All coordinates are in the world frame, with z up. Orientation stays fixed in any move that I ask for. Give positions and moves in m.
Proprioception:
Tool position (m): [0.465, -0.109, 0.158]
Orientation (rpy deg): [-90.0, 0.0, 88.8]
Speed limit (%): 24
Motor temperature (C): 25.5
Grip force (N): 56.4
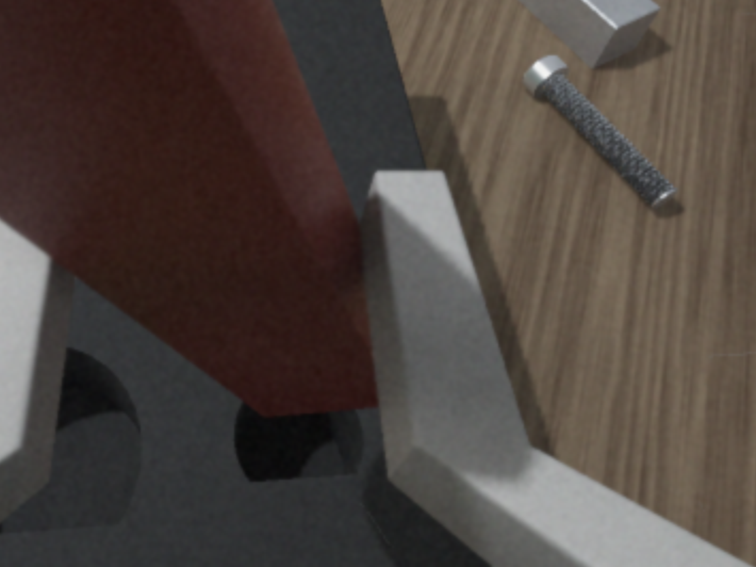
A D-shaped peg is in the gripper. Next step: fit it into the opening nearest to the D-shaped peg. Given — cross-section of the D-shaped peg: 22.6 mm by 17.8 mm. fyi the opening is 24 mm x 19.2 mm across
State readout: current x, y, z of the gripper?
[0.465, -0.109, 0.158]
